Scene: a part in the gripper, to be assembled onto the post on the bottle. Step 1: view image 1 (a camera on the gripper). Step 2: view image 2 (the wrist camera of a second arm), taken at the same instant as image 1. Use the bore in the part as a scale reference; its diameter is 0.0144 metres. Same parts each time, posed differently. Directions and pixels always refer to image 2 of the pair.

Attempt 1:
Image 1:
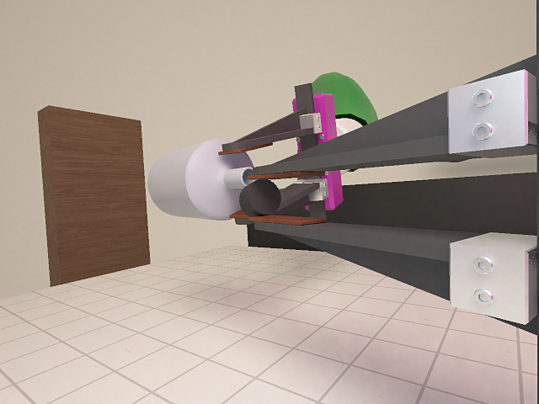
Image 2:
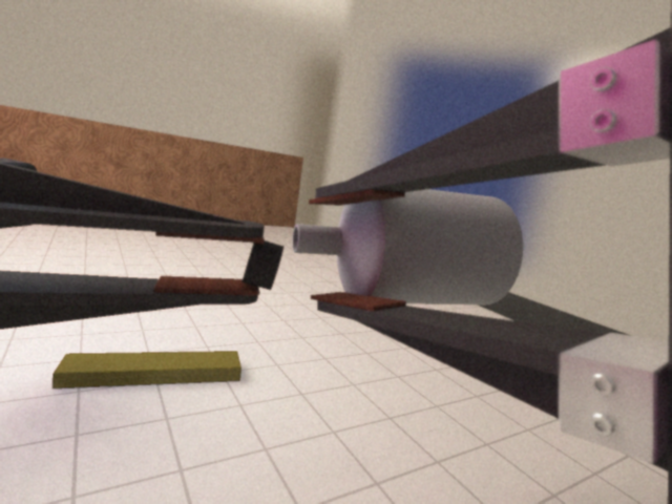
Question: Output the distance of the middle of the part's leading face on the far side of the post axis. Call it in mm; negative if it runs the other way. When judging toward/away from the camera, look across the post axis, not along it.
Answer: 4.5
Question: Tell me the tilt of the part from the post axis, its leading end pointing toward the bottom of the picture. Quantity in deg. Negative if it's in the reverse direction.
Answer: 14

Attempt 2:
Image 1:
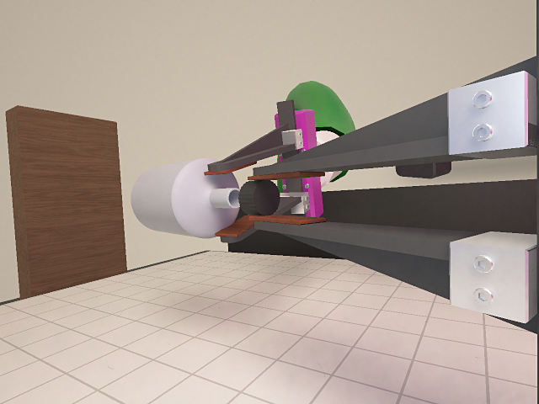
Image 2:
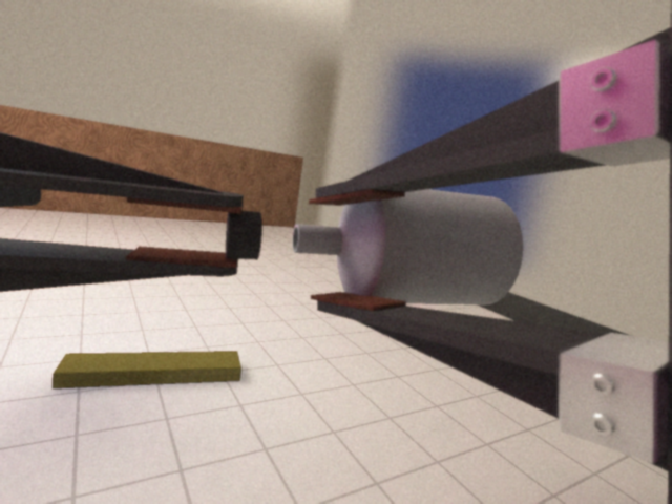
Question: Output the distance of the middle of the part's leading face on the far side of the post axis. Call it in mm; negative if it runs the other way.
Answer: 0.0
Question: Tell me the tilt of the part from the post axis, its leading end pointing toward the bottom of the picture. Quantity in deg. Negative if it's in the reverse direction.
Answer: 0

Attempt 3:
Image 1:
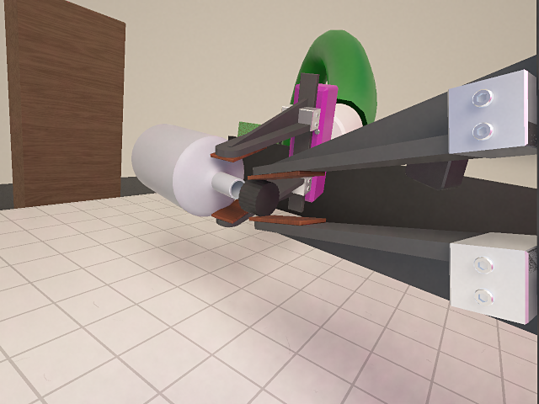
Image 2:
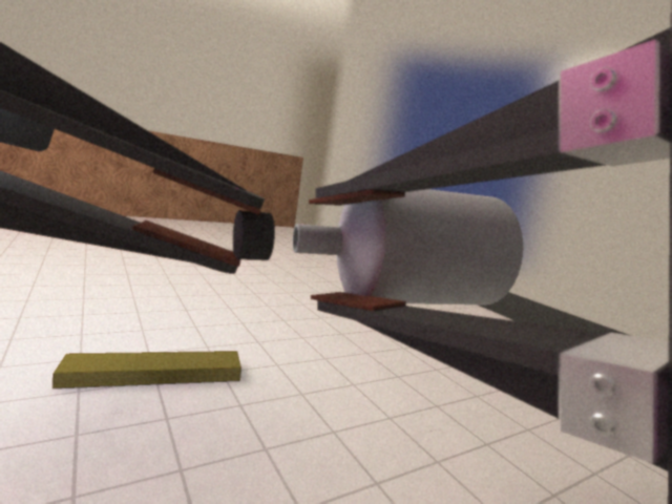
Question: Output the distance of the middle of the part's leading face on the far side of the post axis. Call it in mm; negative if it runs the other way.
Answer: -0.5
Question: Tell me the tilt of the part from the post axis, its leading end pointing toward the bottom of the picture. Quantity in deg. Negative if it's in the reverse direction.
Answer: 0

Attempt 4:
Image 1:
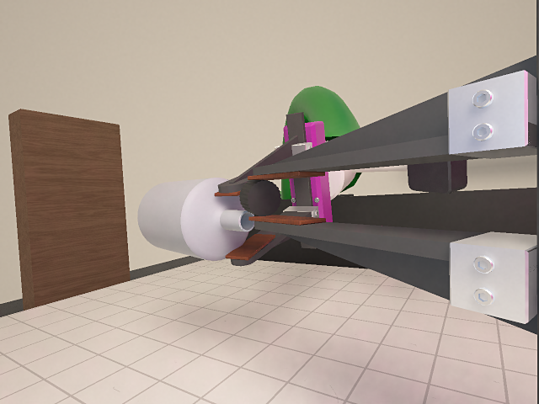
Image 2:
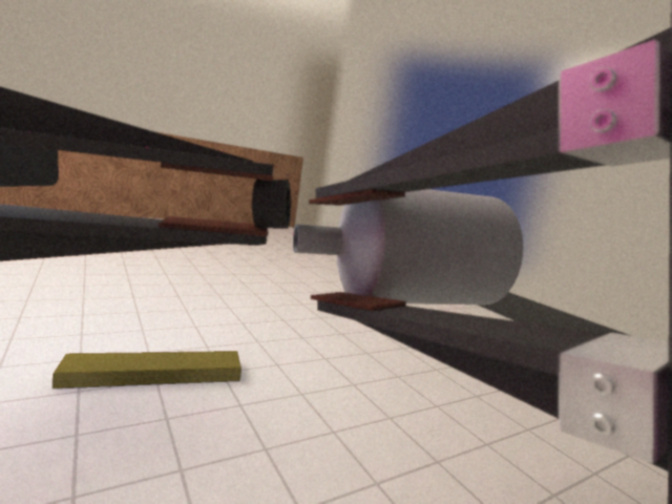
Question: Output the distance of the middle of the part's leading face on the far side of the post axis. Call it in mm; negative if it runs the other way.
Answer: -4.6
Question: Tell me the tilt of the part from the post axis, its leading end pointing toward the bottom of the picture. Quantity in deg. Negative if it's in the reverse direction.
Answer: -3

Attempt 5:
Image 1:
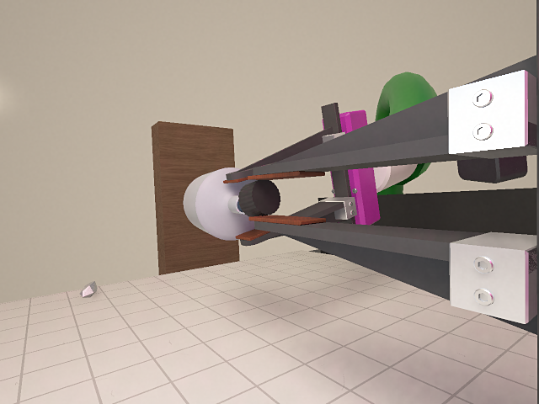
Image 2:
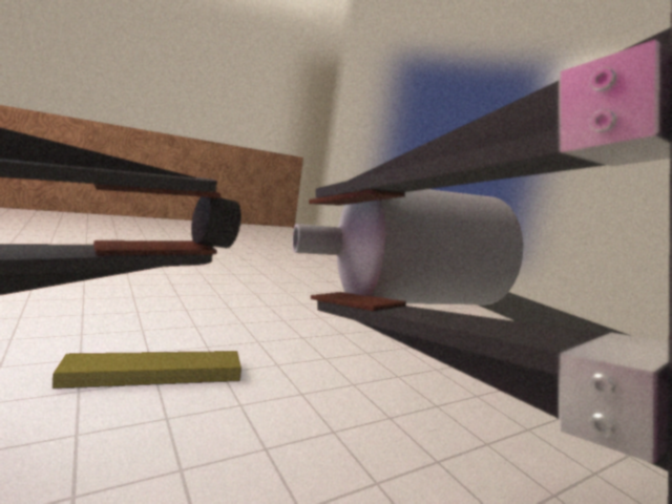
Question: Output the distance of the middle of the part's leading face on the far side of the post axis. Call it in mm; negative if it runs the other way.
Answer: 3.0
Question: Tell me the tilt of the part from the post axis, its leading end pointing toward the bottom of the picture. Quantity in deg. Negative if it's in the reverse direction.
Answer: 7

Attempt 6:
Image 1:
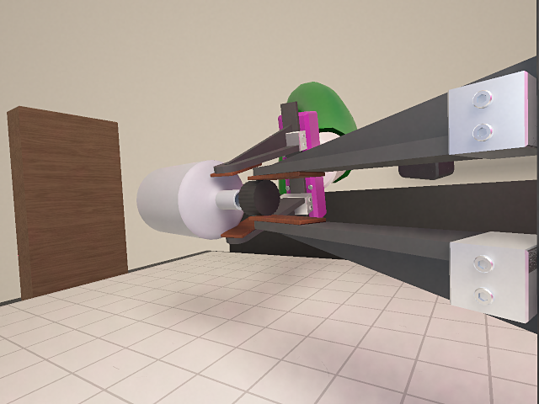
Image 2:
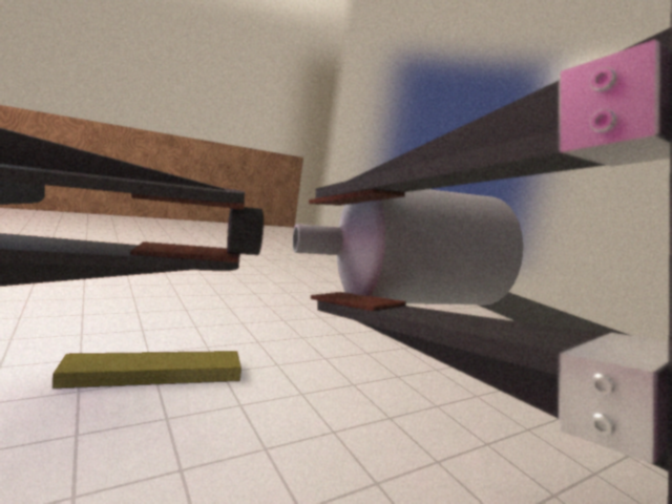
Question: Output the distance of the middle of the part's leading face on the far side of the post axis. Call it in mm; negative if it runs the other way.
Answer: 3.8
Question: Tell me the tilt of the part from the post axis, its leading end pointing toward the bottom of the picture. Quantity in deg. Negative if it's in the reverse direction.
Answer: 1
